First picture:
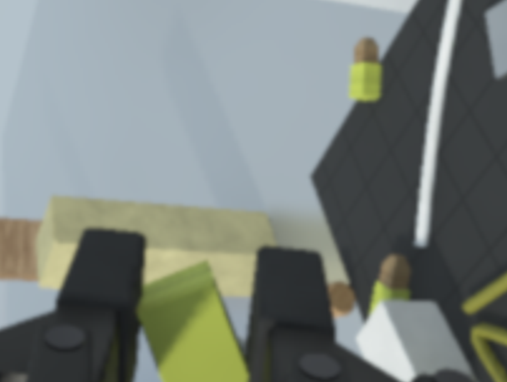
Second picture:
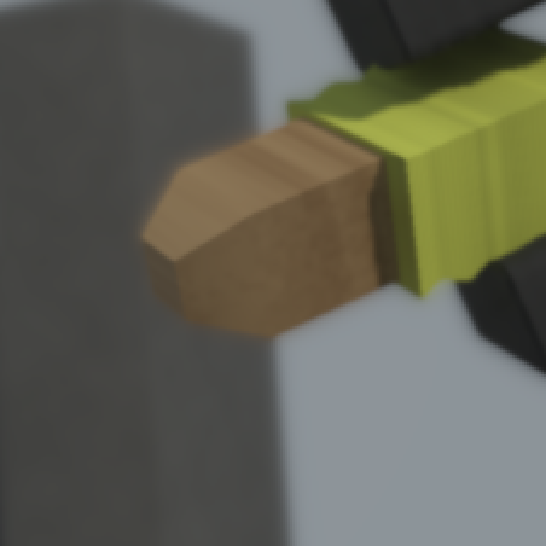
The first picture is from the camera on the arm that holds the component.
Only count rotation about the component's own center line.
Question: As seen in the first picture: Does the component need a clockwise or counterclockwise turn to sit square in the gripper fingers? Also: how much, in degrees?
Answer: 27 degrees clockwise
